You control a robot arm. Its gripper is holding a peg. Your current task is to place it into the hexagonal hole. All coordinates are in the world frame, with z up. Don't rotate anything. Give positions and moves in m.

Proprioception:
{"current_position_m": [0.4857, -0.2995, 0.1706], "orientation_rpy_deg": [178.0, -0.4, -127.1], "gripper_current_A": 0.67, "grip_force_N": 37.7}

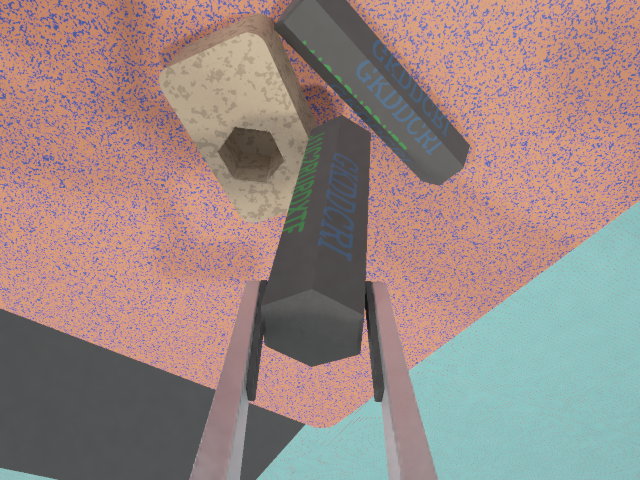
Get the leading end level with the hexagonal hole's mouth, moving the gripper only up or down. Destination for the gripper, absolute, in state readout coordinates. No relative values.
[0.4857, -0.2995, 0.1669]
